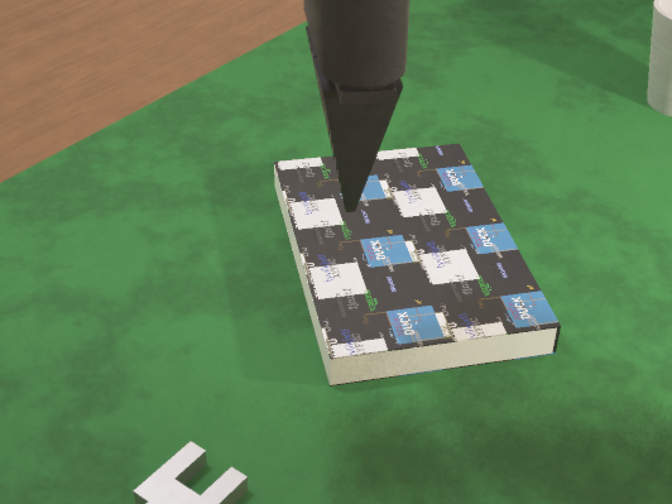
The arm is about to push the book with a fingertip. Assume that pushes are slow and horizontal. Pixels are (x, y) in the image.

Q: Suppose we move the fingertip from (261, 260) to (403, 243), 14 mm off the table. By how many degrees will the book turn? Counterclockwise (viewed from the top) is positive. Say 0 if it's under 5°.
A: 0

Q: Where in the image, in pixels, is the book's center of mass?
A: (402, 249)

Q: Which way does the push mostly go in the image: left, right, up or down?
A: right
